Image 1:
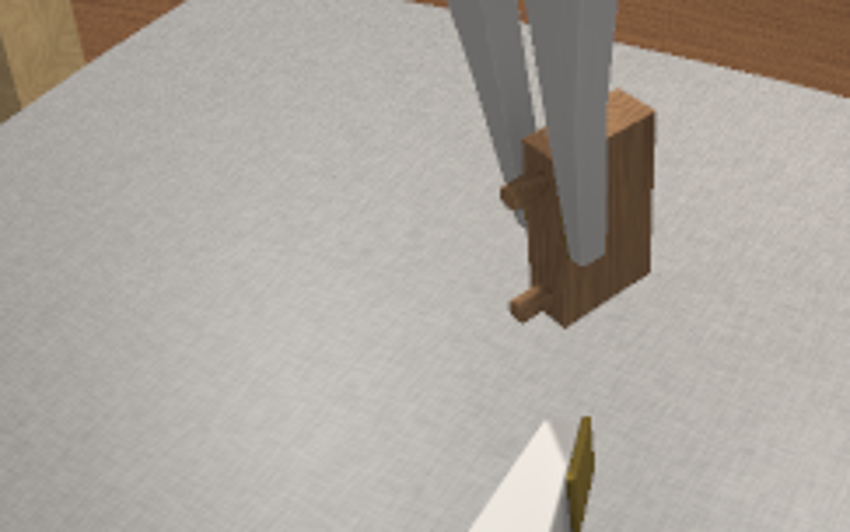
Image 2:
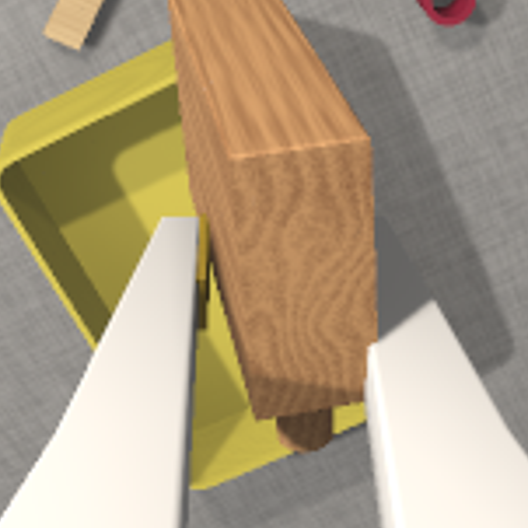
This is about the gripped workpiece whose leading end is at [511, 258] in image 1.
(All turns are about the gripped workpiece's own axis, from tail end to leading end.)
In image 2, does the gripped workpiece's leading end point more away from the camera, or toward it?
away
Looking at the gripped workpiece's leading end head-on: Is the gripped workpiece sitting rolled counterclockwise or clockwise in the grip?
clockwise
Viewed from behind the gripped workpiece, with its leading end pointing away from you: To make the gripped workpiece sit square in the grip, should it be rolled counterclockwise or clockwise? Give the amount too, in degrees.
10° clockwise
